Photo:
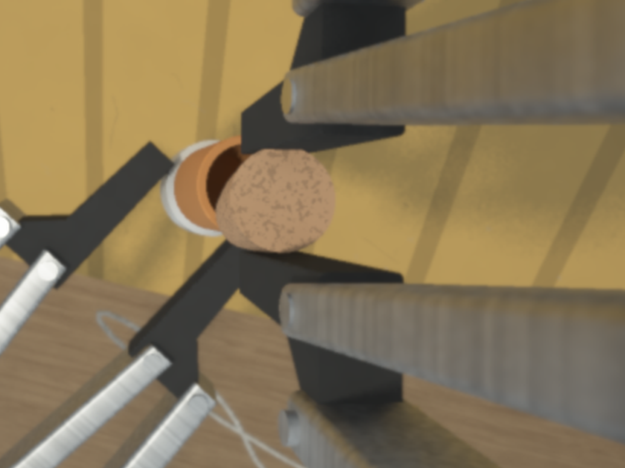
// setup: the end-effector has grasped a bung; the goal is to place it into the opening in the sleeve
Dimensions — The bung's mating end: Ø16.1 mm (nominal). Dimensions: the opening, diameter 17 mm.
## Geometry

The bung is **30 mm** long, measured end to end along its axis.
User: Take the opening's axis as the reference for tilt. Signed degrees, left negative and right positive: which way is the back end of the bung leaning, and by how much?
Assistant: -5°
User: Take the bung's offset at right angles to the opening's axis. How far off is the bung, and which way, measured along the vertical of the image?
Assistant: 5.7 mm toward the bottom
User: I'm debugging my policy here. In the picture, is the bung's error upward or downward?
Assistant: Downward
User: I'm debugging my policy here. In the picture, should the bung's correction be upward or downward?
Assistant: Upward
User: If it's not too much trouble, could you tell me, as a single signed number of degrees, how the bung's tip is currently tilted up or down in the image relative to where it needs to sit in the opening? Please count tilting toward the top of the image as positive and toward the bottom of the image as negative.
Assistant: -6°
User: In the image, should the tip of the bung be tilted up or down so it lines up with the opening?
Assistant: up
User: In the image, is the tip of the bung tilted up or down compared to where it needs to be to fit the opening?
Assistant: down
